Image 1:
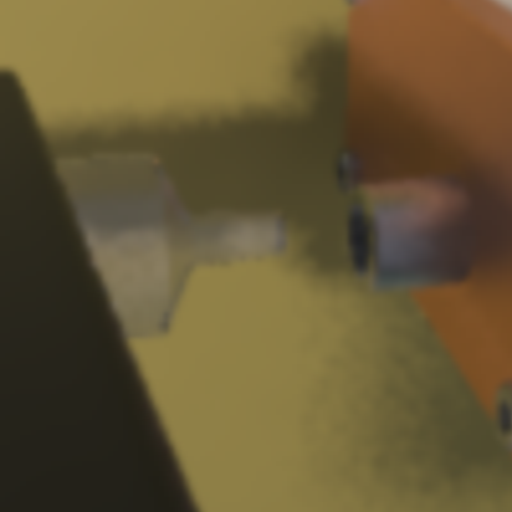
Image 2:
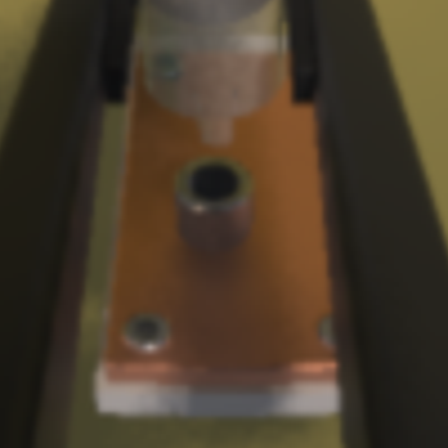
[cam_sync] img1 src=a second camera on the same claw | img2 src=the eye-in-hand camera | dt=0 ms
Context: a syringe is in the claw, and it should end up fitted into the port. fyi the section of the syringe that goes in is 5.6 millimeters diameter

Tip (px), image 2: (217, 135)
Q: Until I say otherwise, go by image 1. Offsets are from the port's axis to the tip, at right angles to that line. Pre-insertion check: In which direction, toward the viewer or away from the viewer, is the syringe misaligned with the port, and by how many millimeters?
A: Away from the viewer, 2.1 mm
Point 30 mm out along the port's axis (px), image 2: (212, 35)
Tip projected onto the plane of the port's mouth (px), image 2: (217, 168)
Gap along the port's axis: 7.6 mm
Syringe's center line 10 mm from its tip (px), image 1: (184, 241)
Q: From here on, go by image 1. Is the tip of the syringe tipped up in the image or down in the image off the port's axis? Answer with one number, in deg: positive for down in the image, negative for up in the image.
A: 0
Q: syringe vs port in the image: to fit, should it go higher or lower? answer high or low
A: low
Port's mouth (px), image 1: (358, 240)
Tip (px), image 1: (281, 232)
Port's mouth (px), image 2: (213, 181)
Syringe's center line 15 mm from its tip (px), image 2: (214, 60)
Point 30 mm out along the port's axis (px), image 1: (63, 266)
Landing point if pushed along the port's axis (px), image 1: (352, 225)
